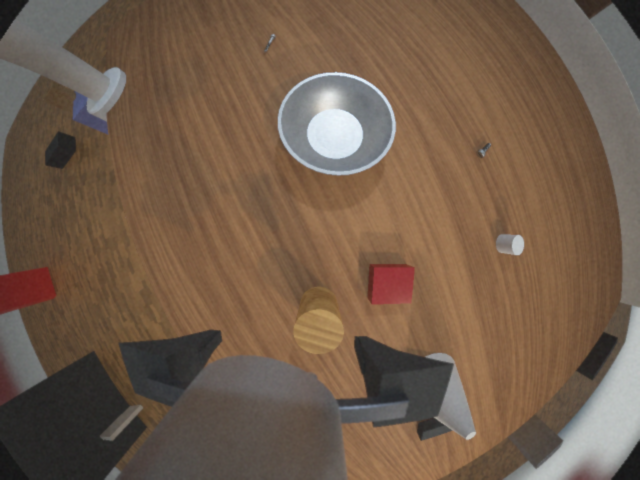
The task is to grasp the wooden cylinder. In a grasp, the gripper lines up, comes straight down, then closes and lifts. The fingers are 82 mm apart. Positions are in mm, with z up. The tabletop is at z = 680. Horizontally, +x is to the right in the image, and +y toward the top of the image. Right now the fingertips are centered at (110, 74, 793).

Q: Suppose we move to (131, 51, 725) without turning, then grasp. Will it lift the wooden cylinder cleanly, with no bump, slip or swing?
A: Yes
